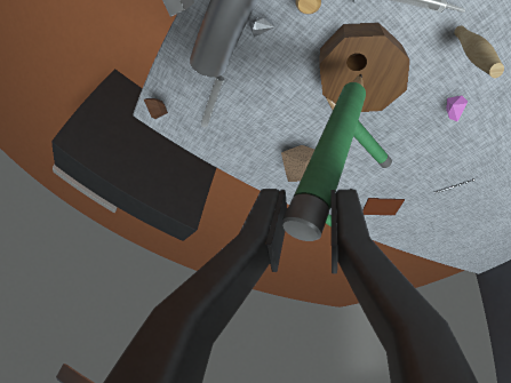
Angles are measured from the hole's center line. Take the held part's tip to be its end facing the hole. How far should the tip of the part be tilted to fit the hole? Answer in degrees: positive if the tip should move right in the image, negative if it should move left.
-13.9°
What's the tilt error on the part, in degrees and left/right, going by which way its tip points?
13.9° right
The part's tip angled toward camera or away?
away
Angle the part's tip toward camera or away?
toward
